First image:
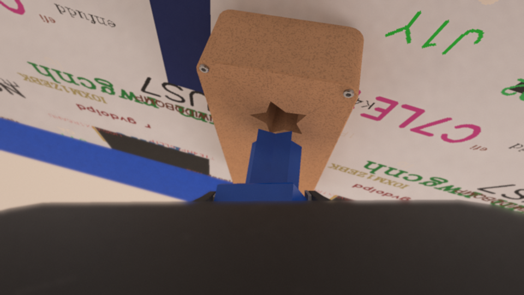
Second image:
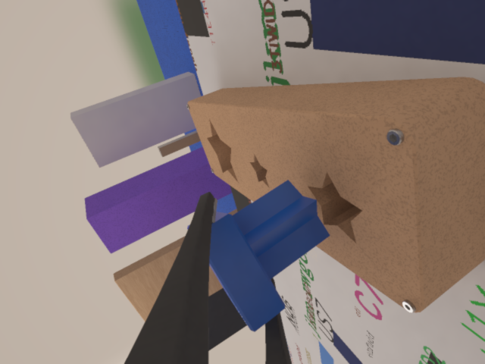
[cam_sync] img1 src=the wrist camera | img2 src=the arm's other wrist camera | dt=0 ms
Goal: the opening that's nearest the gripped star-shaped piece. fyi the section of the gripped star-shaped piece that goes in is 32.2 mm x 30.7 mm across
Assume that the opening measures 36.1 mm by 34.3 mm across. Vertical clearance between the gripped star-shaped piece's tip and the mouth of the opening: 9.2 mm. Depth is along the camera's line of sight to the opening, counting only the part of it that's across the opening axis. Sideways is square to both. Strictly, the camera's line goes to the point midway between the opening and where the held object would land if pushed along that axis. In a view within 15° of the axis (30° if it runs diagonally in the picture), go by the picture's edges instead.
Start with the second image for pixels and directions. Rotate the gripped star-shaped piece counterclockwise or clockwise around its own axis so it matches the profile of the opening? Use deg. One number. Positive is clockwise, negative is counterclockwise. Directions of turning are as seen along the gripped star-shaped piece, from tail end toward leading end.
23
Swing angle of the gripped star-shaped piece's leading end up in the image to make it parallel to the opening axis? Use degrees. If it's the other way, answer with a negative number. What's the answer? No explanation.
-4
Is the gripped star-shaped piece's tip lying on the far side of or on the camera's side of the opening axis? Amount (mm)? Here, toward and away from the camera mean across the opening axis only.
8 mm to the far side
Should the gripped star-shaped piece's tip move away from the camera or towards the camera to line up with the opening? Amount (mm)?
8 mm towards
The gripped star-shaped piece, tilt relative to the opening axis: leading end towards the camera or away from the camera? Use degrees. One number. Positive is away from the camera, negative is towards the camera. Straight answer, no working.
-3
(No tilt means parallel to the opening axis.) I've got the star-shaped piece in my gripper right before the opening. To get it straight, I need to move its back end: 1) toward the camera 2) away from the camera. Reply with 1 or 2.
1
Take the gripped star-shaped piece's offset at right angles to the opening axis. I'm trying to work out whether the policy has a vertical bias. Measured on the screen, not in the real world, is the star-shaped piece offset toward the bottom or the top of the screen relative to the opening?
Top
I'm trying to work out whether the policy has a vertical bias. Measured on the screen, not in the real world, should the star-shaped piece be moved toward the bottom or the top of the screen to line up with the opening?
Bottom
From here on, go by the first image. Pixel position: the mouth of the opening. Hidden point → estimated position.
x=279, y=120
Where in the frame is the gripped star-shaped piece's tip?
x=276, y=141
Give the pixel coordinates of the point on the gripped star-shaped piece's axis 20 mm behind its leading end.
x=272, y=170
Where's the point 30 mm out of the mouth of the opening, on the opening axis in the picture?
x=268, y=164
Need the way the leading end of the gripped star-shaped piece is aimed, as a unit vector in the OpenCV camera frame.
[0.14, -0.88, 0.45]
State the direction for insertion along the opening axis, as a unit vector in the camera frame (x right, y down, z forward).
[0.23, -0.87, 0.44]
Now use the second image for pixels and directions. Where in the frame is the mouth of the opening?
x=333, y=207
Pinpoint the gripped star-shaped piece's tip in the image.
x=305, y=209
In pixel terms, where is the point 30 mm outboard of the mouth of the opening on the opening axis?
x=281, y=238
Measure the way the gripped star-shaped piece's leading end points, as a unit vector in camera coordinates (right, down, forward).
[0.83, -0.51, 0.25]
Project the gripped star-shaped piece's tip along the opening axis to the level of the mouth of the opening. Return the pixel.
x=320, y=201
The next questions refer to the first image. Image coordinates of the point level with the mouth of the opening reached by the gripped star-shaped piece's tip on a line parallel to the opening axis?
x=279, y=128
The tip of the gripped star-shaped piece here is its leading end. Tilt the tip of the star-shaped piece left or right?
Right
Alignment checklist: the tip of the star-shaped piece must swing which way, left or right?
right
